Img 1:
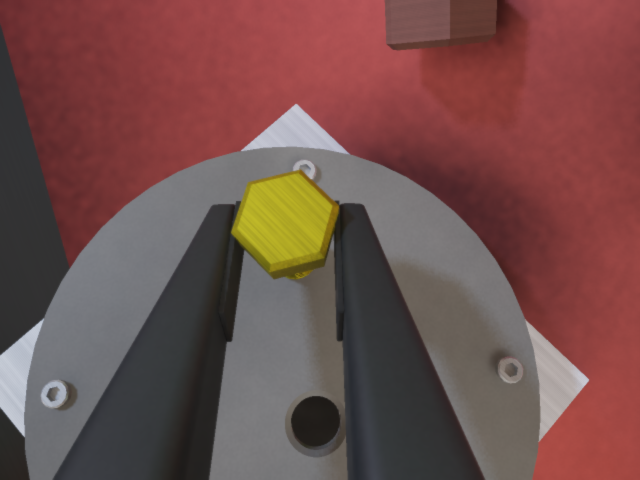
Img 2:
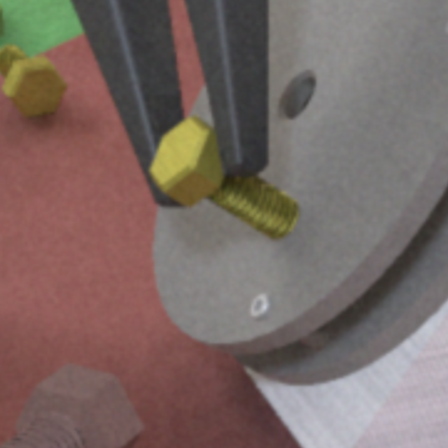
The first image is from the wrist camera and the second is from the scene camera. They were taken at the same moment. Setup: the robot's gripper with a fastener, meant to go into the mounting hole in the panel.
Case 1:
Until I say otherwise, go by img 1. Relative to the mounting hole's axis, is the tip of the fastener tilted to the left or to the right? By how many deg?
Right, 3°
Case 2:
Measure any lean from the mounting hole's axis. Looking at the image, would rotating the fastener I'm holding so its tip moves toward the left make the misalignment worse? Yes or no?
No
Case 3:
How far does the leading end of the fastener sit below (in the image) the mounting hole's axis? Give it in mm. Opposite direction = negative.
-41
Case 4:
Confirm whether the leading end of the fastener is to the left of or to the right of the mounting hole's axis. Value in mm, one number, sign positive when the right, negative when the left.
-6
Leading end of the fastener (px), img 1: (295, 257)
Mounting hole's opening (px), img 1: (316, 423)
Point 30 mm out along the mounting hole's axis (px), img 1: (322, 442)
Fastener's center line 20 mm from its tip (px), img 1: (290, 239)
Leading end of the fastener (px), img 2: (285, 220)
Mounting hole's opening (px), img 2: (296, 95)
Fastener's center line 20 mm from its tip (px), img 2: (226, 183)
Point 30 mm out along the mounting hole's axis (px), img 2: (209, 41)
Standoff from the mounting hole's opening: 0 mm
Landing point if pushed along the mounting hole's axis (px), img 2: (286, 221)
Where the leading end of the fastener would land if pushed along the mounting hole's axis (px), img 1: (295, 258)
